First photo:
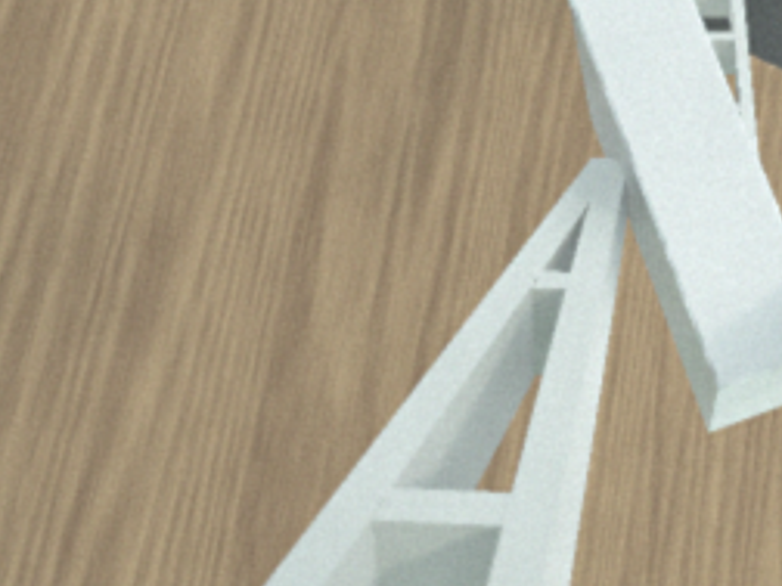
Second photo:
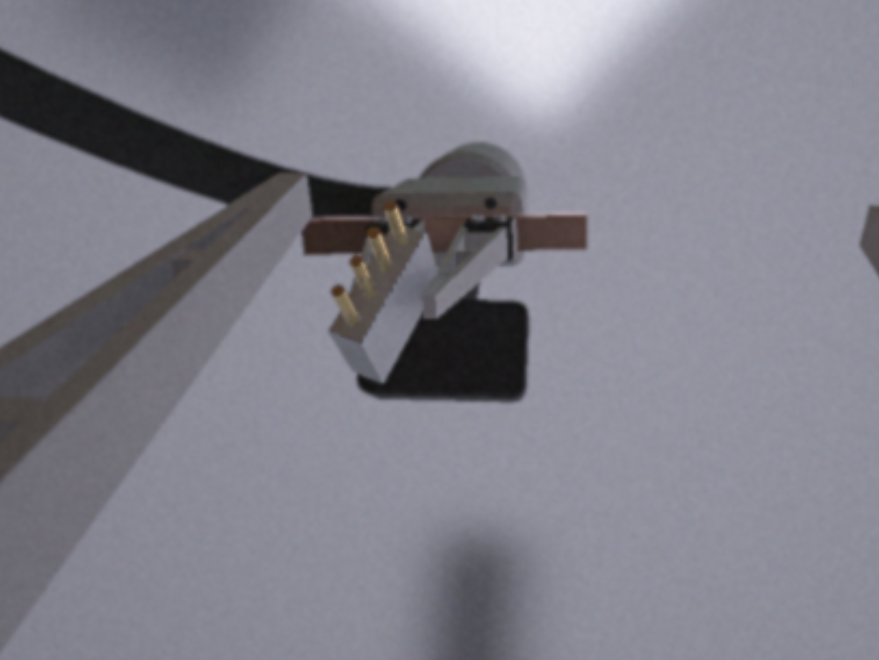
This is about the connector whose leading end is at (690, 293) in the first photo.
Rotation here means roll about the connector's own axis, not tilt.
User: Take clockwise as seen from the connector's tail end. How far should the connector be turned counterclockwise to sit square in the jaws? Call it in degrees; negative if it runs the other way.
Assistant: -23
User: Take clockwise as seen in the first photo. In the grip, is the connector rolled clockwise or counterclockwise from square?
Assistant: Counterclockwise
